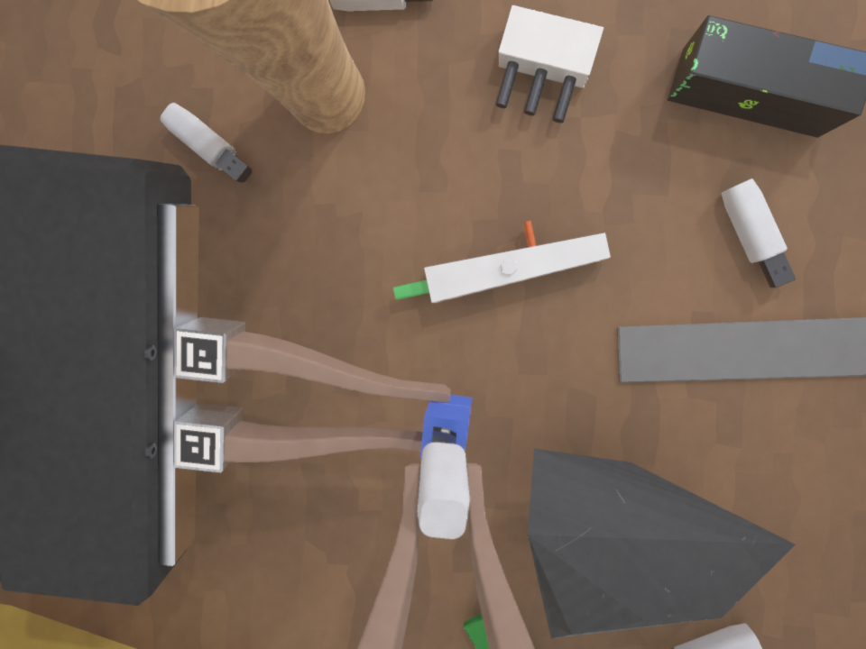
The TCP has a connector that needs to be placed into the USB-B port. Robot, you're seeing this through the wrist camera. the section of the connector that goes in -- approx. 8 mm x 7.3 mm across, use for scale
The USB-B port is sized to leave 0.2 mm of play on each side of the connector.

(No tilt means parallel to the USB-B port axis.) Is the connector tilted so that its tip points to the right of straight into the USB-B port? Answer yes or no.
no
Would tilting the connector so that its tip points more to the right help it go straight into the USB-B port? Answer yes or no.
yes
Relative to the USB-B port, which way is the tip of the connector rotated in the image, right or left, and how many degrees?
Left, 6 degrees
